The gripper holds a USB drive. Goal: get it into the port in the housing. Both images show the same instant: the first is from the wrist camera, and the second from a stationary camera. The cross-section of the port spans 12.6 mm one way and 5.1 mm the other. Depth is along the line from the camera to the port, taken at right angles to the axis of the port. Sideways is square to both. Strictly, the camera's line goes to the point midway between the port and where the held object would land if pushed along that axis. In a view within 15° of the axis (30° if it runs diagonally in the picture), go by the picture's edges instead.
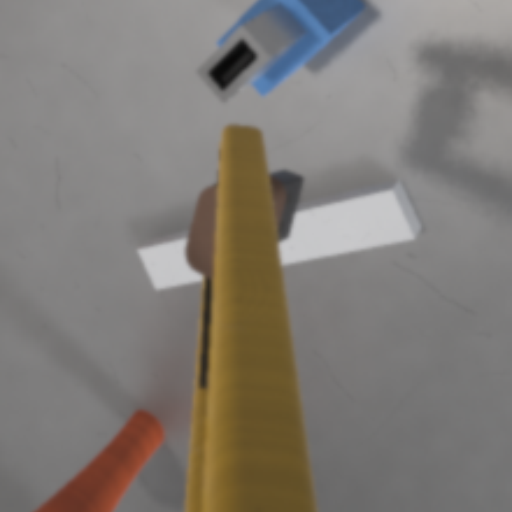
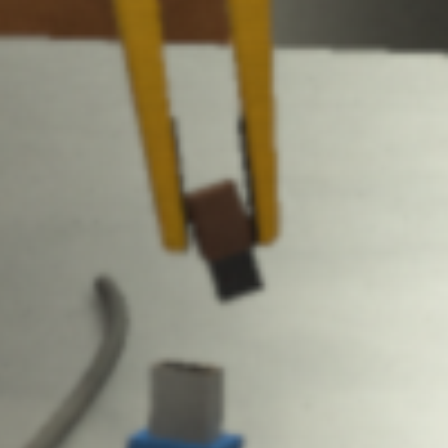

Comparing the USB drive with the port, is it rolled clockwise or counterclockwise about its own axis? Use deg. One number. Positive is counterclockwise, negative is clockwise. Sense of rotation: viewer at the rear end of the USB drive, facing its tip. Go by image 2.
36

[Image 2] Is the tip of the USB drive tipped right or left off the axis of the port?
right

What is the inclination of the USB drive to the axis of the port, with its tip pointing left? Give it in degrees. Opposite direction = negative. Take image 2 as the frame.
-18

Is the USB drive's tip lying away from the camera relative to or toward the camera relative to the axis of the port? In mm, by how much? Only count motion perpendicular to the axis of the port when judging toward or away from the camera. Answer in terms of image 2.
away, 23.8 mm

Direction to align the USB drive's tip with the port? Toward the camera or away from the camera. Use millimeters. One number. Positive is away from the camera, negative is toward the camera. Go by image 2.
-23.8

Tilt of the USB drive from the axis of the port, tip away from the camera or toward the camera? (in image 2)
away
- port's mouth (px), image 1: [232, 65]
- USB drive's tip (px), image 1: [286, 203]
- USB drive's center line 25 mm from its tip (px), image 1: [225, 227]
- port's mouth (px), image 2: [187, 367]
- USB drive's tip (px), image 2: [241, 294]
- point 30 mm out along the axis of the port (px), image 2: [191, 248]
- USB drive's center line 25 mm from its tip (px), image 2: [213, 204]
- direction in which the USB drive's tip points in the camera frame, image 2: [0.27, 0.92, 0.28]
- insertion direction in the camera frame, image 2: [-0.04, 0.98, 0.19]
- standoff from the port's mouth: 13.4 mm
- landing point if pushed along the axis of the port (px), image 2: [239, 345]
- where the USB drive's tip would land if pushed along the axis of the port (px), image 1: [315, 172]
